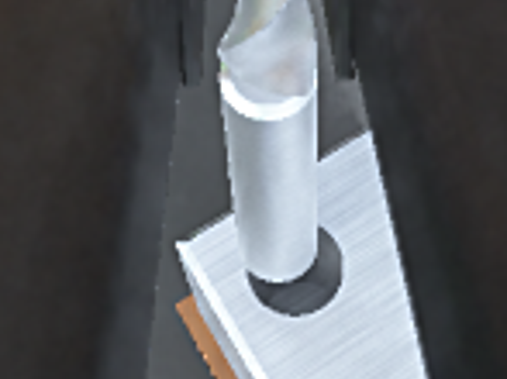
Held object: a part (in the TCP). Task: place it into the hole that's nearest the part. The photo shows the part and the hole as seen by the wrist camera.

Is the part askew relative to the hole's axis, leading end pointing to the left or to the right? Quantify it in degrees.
Left, 3 degrees
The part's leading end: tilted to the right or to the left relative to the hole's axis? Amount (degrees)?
Left, 3 degrees
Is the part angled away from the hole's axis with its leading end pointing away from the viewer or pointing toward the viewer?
Toward
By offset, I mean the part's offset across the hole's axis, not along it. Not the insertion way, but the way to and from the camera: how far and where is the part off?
1.2 mm too far from the camera
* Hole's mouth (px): (294,266)
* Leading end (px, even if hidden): (277,246)
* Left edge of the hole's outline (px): (246,275)
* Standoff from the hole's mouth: 5.0 mm
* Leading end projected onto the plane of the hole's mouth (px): (280,260)
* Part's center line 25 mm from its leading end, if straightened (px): (261,164)
